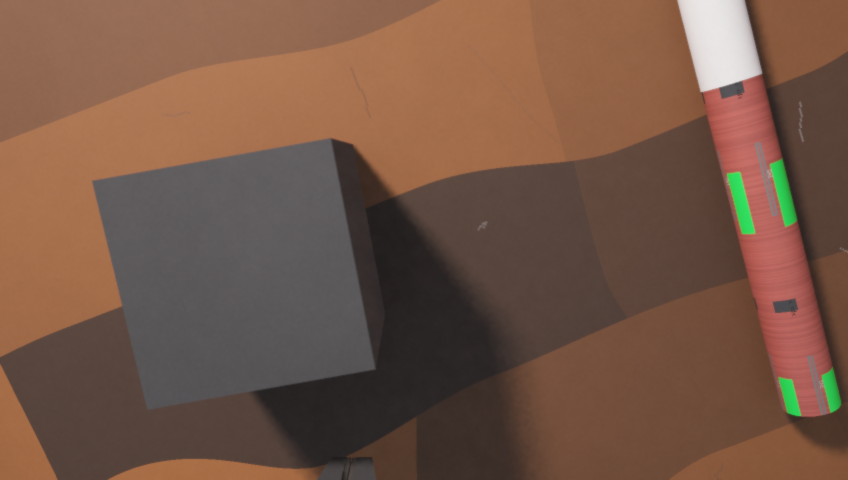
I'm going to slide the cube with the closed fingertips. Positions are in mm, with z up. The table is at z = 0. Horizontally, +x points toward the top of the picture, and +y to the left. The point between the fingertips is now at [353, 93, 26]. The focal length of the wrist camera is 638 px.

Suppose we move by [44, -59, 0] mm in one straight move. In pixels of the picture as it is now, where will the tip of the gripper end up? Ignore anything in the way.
[572, 308]

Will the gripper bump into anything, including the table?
No.

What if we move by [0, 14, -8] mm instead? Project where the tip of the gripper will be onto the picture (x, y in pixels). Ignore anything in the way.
[306, 454]
